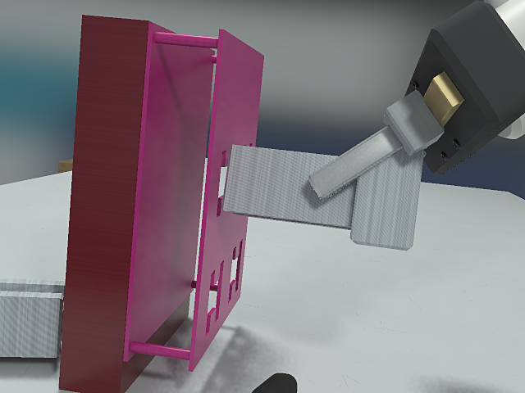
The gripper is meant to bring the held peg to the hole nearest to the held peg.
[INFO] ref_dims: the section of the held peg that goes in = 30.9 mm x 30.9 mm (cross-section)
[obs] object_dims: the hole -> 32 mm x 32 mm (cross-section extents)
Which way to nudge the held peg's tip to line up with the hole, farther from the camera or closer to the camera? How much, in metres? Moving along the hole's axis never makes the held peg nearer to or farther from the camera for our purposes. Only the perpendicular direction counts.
Unclear from this view: probably between 0.0050 m closer and 0.0070 m farther. I'd look again from closer, or from another side.

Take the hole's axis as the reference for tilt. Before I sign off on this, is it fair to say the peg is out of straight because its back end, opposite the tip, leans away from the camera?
No

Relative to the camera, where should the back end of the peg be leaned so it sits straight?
Away from the camera

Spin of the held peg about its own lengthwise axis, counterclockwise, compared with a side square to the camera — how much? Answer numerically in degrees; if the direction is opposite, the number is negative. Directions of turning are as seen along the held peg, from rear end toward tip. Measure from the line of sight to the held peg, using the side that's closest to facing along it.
-6

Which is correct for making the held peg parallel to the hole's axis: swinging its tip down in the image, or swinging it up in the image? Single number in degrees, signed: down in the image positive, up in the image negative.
0

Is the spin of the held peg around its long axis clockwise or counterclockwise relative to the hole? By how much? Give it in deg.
13 degrees clockwise
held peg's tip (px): (232,181)
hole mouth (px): (225,181)
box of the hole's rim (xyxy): [216, 148, 234, 216]
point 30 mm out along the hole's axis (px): (285,188)
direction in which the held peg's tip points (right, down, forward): [-0.97, -0.12, 0.19]
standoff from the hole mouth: 0.0042 m
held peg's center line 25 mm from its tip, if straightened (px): (283,187)
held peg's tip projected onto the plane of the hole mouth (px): (224,180)
